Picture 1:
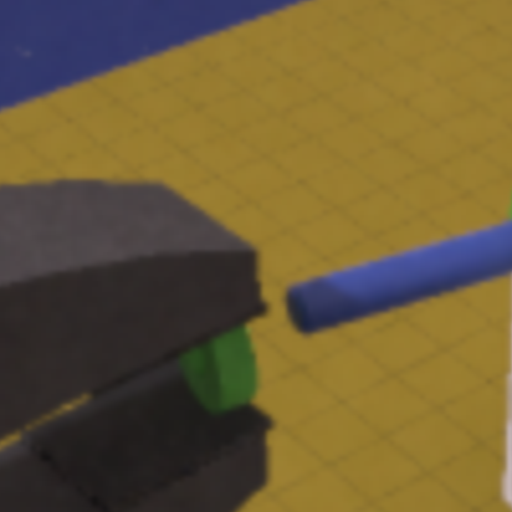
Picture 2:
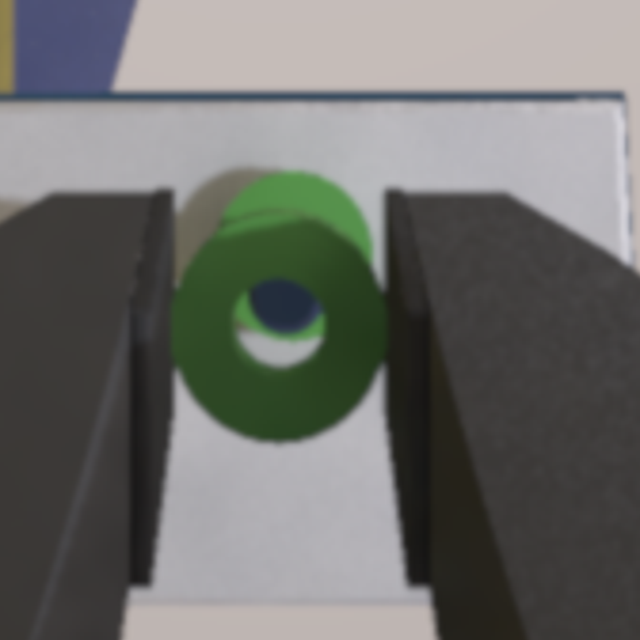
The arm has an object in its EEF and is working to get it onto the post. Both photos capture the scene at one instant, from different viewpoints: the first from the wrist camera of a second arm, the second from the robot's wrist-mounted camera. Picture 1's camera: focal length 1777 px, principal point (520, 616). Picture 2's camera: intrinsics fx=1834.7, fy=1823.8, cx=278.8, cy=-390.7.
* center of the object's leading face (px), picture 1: (230, 337)
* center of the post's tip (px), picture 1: (293, 312)
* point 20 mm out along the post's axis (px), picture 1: (138, 358)
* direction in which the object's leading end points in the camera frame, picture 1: [0.85, -0.36, 0.38]
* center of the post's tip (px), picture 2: (286, 294)
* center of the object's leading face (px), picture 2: (280, 317)
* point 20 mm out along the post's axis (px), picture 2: (280, 324)
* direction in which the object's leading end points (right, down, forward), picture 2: [0.03, 0.23, 0.97]
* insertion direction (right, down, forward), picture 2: [0.02, 0.26, 0.97]
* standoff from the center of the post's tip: 8.7 mm
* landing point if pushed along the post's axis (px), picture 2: (282, 304)
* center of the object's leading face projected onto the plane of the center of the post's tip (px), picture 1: (296, 317)

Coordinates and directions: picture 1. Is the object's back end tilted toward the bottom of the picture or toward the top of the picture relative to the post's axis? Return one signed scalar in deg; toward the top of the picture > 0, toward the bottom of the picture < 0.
-2

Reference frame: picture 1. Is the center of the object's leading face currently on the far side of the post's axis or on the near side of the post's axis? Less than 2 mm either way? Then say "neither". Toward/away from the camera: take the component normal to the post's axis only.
neither

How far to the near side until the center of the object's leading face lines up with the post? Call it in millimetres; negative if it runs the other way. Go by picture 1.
-0.4

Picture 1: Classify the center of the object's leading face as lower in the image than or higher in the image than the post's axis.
lower

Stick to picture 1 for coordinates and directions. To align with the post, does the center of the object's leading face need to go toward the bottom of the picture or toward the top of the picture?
up
